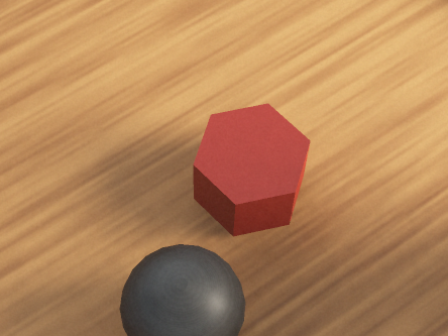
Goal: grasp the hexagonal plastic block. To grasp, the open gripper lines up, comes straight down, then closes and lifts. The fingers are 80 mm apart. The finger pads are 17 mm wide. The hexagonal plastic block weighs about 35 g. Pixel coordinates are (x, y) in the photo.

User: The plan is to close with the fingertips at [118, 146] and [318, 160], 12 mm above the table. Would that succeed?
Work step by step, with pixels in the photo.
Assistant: Way in: clear.
The fingers overlap it by 17 mm from their tips.
Width at the pads: 40 mm
Once gripped, the pads press on it head-on.
Weight: about 35 g
Center of mass: [250, 170], 8 mm horizontally from the middle of where it's gripped
The pads can hold that.
Answer: Yes.
